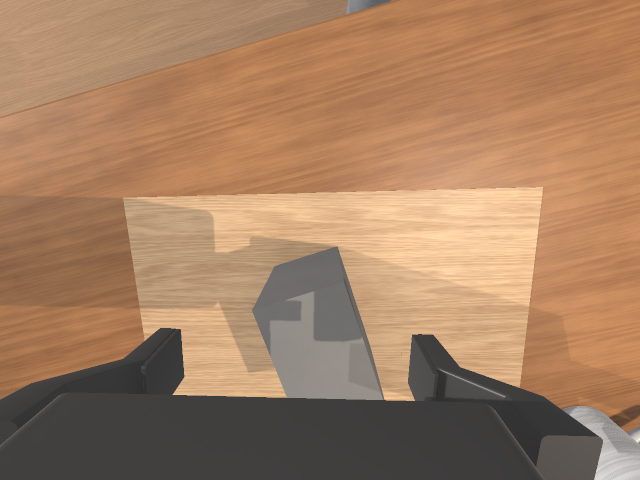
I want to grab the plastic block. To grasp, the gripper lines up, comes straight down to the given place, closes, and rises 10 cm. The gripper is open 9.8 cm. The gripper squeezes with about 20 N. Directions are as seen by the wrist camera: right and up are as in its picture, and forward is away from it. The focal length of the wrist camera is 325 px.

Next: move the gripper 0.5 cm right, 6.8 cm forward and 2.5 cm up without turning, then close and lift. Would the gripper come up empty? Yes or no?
No
